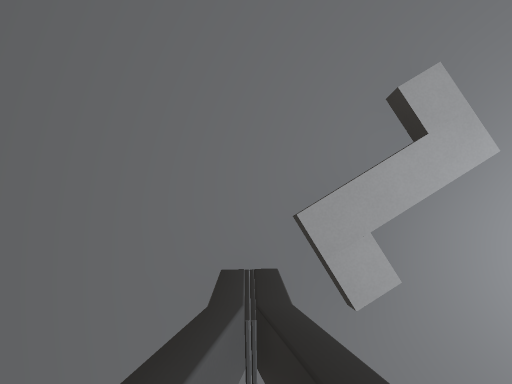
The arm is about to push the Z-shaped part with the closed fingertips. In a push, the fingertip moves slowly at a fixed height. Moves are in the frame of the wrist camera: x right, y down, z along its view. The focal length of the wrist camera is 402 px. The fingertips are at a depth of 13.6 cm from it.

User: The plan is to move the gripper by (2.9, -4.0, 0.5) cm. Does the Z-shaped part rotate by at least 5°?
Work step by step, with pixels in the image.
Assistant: The push goes from (249, 296) to (331, 179).
In the image, it goes mostly up.
The center of mass is at (393, 184).
The push's line passes left of the center of mass.
Pushing up, left of the center of mass, turns it clockwise.
Answer: Yes.
